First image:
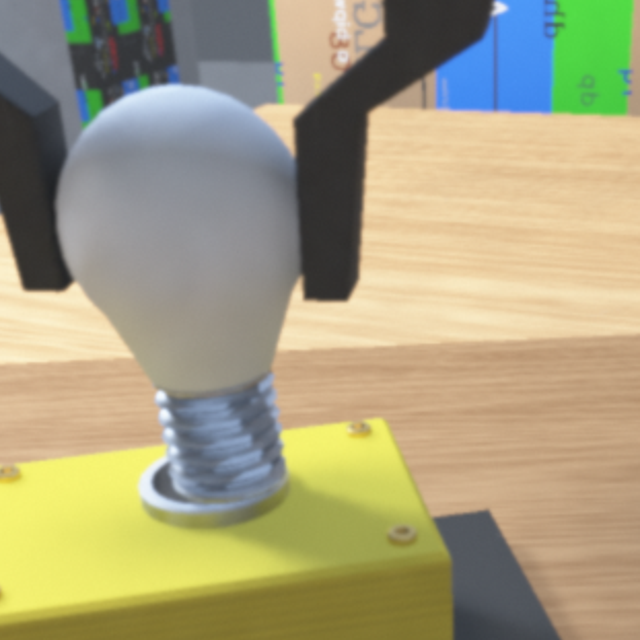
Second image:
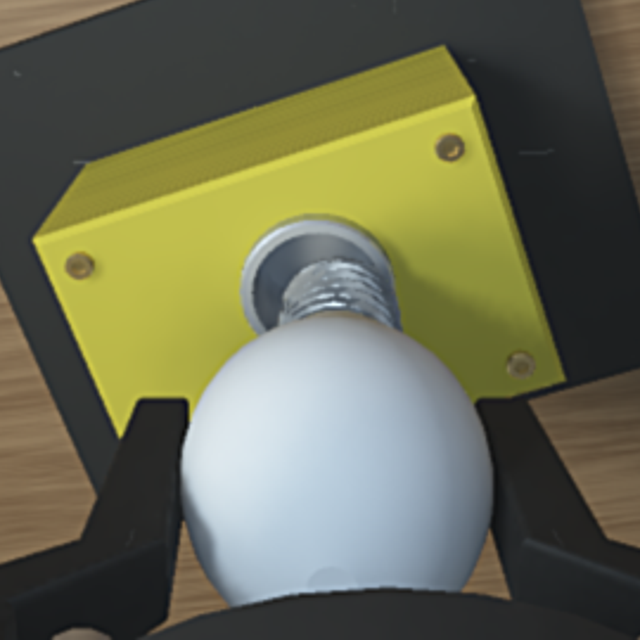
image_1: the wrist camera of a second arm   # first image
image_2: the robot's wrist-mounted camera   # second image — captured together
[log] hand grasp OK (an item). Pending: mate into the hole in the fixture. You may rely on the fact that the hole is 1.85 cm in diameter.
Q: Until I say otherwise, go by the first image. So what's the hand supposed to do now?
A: Shift the item 0.0023 m left and 0.0031 m away from the camera. Then guide it straight in.
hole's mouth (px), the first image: [213, 474]
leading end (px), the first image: [230, 479]
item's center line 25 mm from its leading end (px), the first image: [201, 310]
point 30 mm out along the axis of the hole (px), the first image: [184, 272]
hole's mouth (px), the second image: [317, 294]
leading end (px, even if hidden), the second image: [340, 310]
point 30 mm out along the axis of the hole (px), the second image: [317, 419]
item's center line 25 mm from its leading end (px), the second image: [337, 411]
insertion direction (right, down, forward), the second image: [0.03, -0.23, 0.97]
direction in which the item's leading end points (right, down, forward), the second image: [0.07, -0.22, 0.97]
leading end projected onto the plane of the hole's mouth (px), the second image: [340, 308]
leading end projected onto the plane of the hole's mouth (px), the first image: [230, 482]

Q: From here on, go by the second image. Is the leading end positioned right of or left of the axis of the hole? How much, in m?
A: 0.0031 m right

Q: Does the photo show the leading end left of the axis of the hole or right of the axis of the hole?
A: right
